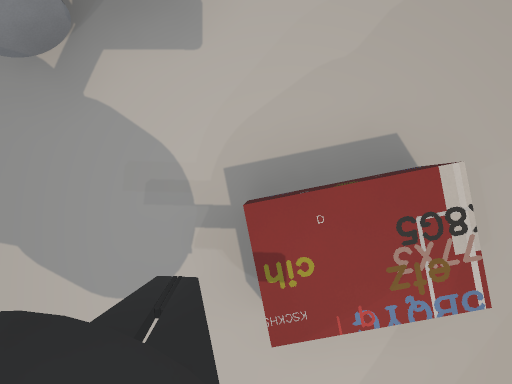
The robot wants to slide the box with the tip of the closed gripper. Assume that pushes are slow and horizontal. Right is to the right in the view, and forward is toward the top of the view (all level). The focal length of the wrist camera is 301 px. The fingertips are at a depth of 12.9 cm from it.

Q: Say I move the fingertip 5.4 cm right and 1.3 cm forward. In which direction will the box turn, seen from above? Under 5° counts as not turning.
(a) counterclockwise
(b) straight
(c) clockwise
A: b
